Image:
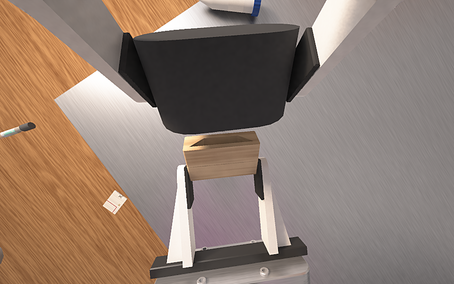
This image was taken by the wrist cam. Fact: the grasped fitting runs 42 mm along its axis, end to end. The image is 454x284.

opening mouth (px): (221, 140)
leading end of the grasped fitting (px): (225, 129)
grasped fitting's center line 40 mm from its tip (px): (218, 38)
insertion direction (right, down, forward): [0.02, 0.79, 0.61]
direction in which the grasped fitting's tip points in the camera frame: [0.05, 0.78, 0.63]
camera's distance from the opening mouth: 8.8 cm
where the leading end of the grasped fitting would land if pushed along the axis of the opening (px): (225, 140)
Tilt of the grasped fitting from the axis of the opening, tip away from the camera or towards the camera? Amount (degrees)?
away, 1°
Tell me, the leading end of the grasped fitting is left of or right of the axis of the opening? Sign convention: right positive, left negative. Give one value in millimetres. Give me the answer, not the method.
2.3
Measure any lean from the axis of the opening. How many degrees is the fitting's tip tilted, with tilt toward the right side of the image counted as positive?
2°
